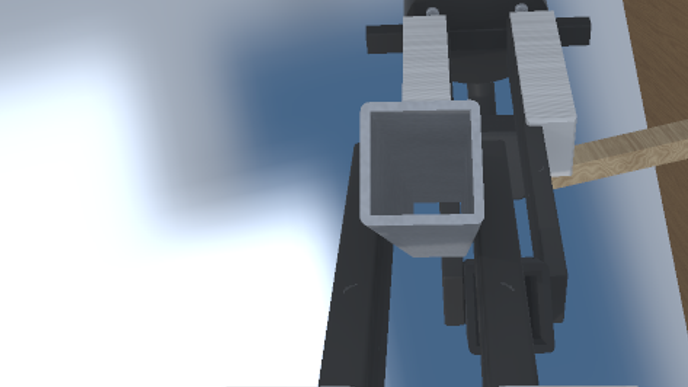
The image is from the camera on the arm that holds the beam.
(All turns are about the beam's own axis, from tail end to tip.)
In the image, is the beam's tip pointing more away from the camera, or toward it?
Away
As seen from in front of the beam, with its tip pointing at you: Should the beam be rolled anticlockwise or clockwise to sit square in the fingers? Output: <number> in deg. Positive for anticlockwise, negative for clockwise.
0
